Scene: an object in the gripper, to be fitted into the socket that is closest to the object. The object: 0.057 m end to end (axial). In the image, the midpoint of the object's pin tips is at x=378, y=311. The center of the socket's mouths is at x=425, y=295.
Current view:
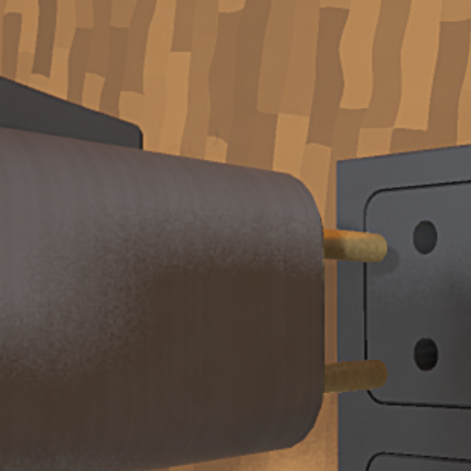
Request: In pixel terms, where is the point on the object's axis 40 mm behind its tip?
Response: x=92, y=311
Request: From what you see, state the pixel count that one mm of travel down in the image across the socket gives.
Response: 6.2
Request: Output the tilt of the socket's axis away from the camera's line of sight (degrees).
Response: 48°
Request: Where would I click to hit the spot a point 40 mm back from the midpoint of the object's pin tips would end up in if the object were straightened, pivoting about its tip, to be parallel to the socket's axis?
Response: x=75, y=309
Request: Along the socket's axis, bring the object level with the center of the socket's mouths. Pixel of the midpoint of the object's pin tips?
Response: x=431, y=311
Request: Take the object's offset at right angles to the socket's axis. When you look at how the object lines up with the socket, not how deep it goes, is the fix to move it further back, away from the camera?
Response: Yes
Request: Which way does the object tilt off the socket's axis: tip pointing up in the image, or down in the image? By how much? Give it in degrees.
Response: 0°
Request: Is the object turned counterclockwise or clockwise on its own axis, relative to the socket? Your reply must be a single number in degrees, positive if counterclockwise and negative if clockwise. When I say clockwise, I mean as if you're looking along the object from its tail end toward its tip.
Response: 0
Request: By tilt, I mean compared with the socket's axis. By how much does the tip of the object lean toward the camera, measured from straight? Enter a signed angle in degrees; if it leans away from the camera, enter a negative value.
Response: -4°
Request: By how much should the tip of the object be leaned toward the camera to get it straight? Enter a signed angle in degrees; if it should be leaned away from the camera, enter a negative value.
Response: 4°
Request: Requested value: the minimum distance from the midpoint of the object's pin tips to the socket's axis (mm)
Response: 3 mm
